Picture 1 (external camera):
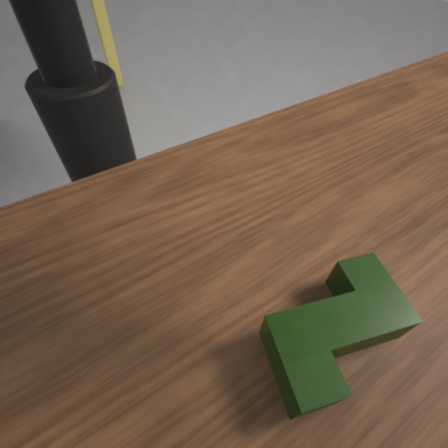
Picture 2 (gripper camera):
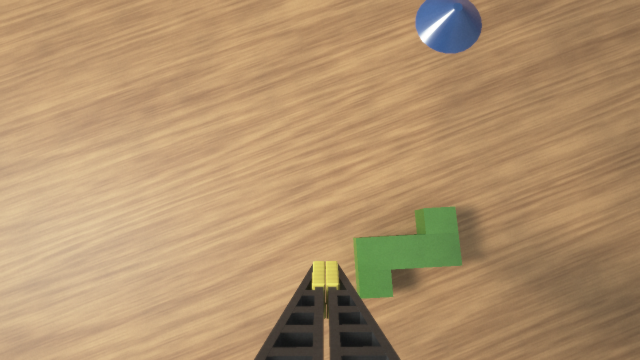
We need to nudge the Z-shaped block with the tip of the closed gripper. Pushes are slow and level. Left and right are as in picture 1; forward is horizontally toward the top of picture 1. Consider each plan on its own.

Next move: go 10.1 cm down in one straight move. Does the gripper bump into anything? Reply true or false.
false

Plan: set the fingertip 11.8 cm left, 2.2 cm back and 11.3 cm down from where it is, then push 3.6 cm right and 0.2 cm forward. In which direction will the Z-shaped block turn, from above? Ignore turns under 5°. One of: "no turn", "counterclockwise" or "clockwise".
no turn

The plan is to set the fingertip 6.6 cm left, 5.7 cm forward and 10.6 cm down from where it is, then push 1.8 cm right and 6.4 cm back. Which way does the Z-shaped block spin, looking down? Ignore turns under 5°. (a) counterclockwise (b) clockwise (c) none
b
